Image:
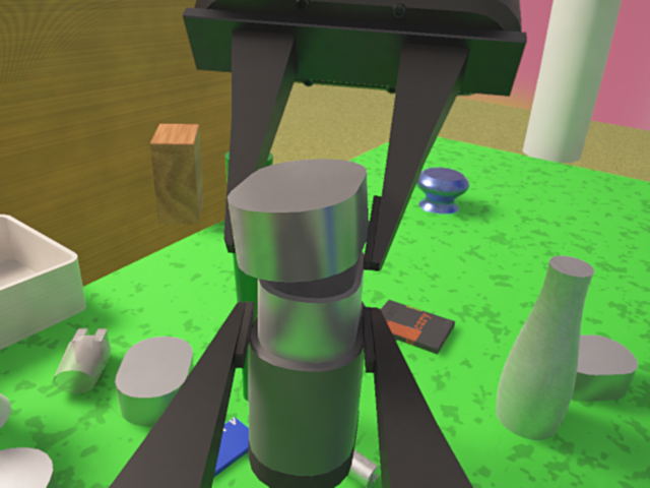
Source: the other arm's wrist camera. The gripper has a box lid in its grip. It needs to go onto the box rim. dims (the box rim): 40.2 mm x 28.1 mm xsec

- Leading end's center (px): (306, 244)
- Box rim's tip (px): (314, 266)
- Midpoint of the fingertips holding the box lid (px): (301, 257)
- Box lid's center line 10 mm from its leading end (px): (303, 210)
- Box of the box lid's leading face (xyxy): [238, 215, 369, 282]
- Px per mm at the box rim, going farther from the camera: 1.6
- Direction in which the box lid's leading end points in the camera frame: [0.07, 0.91, 0.41]
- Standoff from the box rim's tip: 6.5 mm
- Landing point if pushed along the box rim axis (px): (305, 264)
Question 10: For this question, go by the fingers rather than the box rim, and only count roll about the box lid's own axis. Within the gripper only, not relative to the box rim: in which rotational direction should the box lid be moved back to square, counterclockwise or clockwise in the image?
Counterclockwise
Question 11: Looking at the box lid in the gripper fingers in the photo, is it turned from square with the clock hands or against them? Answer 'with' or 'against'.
with
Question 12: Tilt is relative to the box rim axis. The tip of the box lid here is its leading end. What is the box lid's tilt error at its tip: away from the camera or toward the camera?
The tip is off by 2° toward the camera.
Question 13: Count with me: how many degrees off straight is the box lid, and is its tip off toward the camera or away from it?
2 degrees, toward the camera.
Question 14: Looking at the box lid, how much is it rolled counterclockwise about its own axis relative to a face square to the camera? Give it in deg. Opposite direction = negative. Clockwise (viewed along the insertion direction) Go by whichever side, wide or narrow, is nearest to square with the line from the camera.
-17
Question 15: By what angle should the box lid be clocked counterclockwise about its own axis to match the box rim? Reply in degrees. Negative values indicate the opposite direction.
+4
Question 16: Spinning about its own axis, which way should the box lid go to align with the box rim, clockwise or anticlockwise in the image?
It should go anticlockwise.
